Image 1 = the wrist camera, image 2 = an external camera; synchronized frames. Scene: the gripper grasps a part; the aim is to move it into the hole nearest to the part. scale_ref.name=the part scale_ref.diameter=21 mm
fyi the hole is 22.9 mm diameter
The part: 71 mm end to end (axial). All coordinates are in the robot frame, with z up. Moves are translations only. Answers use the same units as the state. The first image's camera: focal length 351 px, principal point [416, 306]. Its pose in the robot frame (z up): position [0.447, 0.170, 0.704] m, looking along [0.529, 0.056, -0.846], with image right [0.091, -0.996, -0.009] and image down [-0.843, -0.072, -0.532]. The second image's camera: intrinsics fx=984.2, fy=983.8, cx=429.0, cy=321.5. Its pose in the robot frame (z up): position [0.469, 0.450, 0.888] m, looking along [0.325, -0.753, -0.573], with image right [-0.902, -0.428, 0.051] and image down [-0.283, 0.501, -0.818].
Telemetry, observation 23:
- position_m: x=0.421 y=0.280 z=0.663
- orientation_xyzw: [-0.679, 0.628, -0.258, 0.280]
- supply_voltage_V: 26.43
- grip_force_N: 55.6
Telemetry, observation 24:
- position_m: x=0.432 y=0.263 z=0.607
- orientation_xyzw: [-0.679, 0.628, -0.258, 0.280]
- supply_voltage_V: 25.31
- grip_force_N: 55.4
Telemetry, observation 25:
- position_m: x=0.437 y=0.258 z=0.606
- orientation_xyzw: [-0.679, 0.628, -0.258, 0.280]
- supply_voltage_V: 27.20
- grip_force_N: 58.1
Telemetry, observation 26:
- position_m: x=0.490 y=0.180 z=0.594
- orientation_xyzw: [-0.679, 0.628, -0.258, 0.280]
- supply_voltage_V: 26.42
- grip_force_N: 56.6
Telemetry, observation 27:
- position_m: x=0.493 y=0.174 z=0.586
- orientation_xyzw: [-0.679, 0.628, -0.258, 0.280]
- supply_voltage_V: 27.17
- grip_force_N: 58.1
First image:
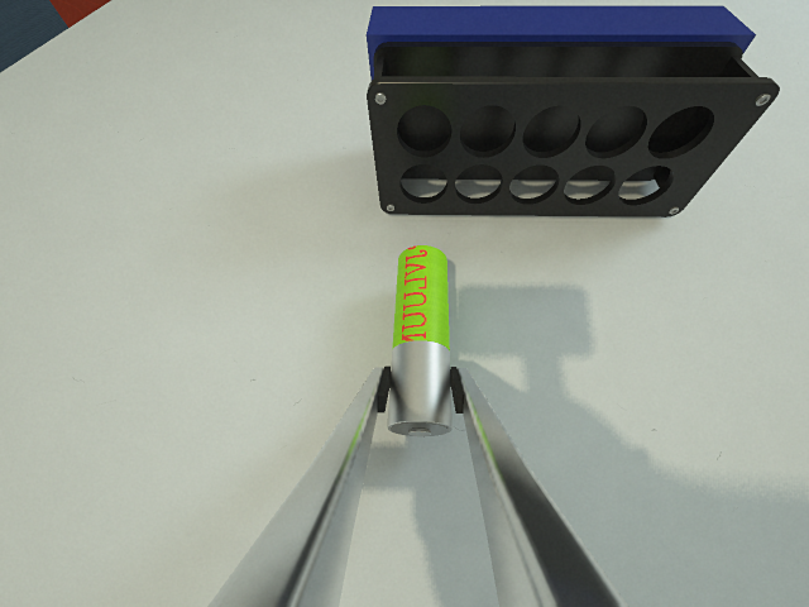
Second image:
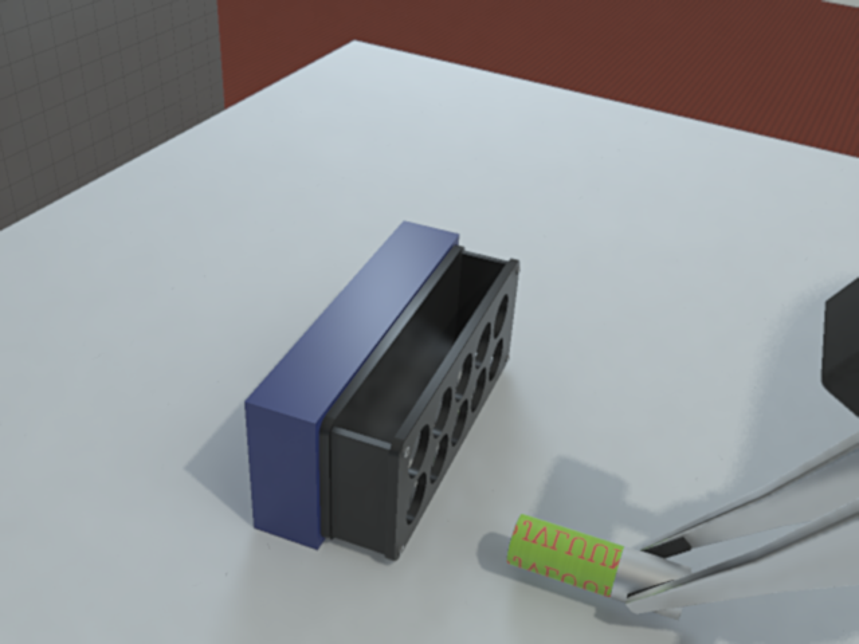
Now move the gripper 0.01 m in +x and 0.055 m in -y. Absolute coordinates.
x=0.503 y=0.119 z=0.586
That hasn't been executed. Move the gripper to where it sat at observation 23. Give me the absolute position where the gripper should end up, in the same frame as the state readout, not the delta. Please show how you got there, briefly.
Now at x=0.493 y=0.174 z=0.586
Move by x=-0.072 y=0.106 z=0.077
x: 0.493 - 0.072 = 0.421
y: 0.174 + 0.106 = 0.280
z: 0.586 + 0.077 = 0.663
=> x=0.421 y=0.280 z=0.663
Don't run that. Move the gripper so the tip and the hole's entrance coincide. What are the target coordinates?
x=0.536 y=0.177 z=0.591
